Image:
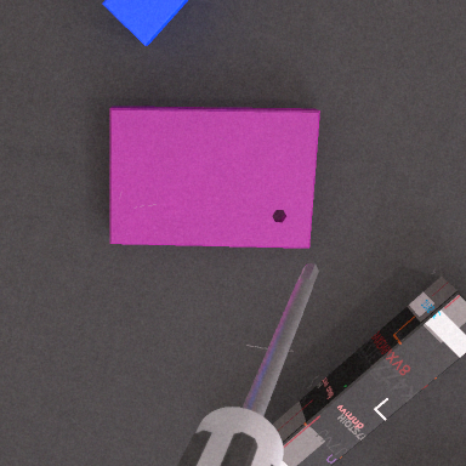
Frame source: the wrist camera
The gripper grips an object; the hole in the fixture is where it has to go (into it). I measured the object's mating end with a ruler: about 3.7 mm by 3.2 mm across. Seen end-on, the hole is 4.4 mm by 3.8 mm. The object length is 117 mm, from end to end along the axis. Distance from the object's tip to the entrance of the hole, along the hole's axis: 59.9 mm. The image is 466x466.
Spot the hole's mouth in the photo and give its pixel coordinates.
[279, 216]
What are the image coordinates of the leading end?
[311, 269]
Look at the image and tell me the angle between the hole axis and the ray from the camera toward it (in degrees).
13°
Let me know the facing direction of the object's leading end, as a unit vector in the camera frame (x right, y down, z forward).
[0.34, -0.39, 0.85]
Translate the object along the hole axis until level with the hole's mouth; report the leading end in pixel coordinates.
[281, 217]
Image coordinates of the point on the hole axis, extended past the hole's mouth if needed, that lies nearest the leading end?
[308, 267]
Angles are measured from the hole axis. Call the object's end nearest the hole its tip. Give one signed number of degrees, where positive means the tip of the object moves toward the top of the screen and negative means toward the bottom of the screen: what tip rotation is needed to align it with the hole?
-7
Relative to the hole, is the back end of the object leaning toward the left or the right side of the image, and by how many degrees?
Toward the left side, 16 degrees
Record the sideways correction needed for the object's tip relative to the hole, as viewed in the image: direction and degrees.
Left, 16°
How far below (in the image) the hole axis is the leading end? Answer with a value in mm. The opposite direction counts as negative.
+0.5
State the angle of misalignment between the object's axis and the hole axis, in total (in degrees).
18°
